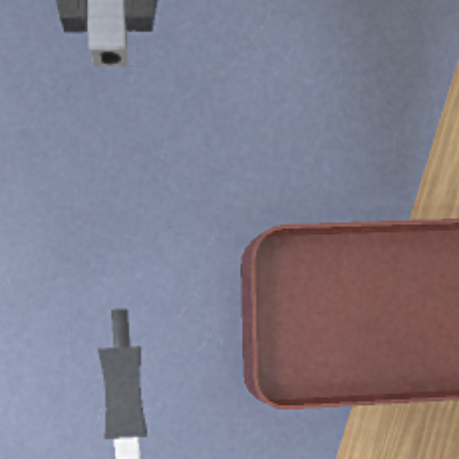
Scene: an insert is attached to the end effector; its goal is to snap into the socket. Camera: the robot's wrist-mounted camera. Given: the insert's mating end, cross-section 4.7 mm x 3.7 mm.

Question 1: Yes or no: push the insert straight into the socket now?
No. Swing the insert's back end 2° left and 2° away from the camera, pivoting on its leading end. Move the insert 2.7 mm toward the camera. Then guide it straight in.
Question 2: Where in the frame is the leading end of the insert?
x=117, y=310
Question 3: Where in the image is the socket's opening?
x=108, y=58
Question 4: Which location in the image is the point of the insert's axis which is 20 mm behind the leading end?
x=123, y=395
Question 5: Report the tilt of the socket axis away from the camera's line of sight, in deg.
64
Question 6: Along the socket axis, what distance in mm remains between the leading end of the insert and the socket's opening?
54.4 mm
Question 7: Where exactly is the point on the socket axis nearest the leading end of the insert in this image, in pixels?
x=116, y=309
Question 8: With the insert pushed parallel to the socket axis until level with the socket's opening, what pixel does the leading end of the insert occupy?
x=110, y=64
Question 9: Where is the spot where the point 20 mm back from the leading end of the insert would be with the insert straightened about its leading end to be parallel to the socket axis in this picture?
x=120, y=395
